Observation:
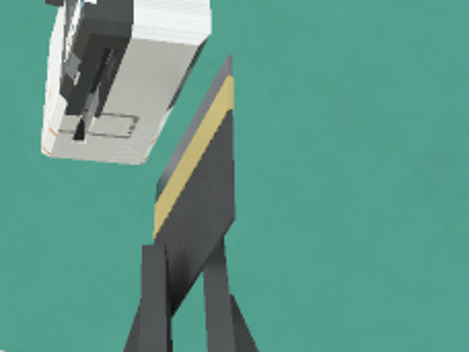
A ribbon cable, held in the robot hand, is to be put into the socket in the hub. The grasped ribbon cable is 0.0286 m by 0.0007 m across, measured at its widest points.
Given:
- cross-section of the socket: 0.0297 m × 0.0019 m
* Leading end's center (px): [192, 123]
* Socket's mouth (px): [94, 99]
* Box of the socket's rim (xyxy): [72, 48, 119, 143]
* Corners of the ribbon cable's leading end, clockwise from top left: [226, 57], [231, 58], [161, 182], [157, 181]
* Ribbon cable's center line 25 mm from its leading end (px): [189, 272]
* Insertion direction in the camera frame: [-0.02, -0.79, 0.61]
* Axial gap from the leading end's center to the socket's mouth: 4.7 mm
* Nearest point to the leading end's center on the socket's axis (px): [92, 128]
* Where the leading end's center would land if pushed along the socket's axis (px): [192, 94]
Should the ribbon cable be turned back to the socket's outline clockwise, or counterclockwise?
counterclockwise
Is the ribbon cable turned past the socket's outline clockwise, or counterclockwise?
clockwise
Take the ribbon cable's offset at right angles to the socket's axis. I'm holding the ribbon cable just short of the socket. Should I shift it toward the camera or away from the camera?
I should shift it away from the camera.
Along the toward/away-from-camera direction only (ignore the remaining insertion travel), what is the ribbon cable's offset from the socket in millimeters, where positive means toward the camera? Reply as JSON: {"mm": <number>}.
{"mm": 2.1}
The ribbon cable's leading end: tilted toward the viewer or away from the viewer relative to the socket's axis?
Away
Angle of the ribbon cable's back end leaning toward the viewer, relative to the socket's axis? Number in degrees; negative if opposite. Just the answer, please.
17
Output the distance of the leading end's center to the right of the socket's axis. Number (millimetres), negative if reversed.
14.4
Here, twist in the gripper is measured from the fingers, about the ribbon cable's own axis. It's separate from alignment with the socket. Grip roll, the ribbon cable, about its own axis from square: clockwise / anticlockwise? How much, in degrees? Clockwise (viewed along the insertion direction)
Clockwise, 25°
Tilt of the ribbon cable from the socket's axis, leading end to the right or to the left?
Right
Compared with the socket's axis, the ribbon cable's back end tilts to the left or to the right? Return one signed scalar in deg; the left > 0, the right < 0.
2
